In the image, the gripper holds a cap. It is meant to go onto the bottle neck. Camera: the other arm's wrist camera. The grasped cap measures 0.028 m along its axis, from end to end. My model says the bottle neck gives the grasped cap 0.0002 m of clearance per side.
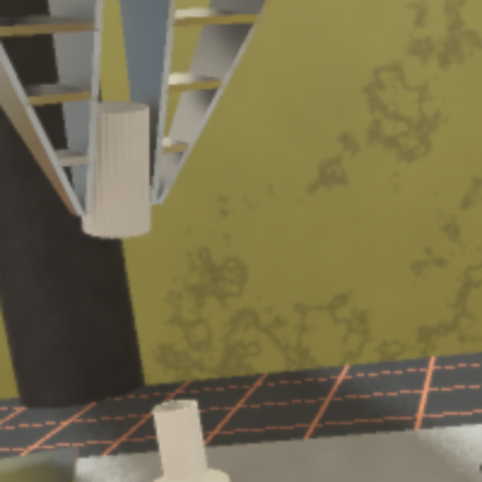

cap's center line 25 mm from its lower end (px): (113, 120)
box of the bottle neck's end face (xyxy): [152, 399, 196, 411]
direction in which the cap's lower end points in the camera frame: [-0.01, 0.88, 0.47]
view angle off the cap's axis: 74.9°

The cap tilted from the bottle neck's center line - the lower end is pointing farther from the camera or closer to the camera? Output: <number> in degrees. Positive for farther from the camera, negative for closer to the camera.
12.8

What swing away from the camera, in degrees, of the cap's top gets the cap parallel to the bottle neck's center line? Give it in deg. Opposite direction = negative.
12.8

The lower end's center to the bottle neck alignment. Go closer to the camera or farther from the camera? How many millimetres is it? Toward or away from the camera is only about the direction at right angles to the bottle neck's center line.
Unclear from this view: probably between 1.0 mm closer and 11.0 mm farther. A closer look or another angle would help.
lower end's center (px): (116, 228)
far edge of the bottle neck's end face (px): (173, 400)
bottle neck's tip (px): (174, 405)
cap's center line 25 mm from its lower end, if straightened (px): (98, 120)

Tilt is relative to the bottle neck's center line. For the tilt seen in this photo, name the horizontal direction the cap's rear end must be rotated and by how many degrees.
Left, 8.3°

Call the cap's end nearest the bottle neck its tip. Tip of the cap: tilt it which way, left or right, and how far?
8.3° to the right
